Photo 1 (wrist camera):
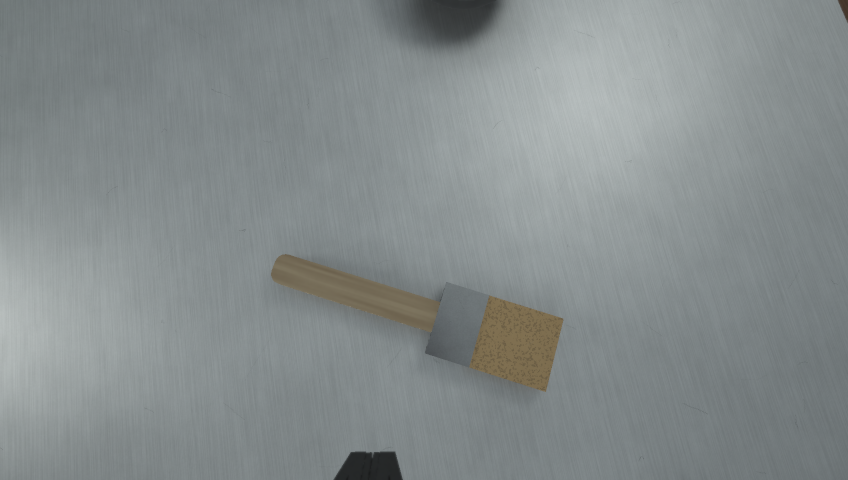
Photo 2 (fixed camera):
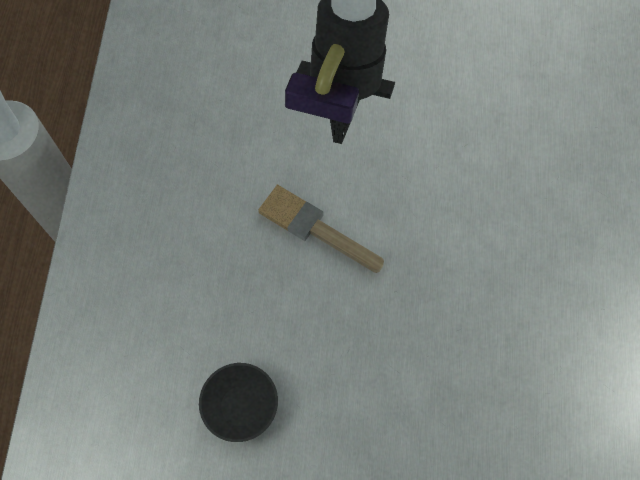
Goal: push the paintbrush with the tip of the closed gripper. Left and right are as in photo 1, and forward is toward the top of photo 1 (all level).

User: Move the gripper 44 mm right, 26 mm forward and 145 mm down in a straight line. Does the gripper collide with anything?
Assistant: No.
